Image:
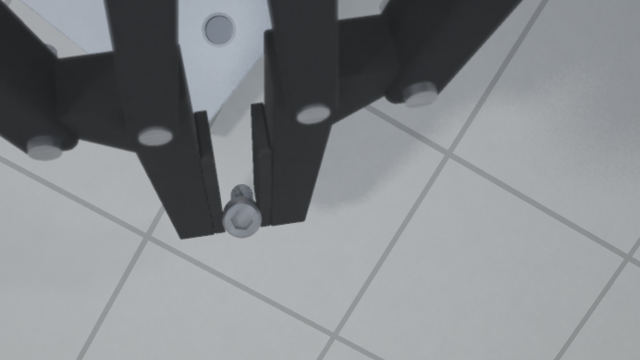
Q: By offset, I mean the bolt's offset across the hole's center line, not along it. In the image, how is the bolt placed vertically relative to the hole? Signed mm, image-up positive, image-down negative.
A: -36 mm
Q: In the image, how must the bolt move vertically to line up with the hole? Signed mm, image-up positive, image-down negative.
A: +36 mm
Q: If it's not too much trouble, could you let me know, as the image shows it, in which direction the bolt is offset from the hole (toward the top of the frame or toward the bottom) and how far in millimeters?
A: Toward the bottom of the frame, 36 mm
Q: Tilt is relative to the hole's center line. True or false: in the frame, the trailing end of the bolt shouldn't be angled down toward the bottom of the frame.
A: True
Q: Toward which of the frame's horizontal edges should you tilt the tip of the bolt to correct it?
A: Toward the bottom edge
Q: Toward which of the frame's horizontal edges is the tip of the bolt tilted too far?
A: Toward the top edge
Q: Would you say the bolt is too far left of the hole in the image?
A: No
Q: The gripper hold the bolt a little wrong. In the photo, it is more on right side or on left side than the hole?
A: Right side
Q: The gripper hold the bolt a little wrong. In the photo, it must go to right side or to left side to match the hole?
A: Left side
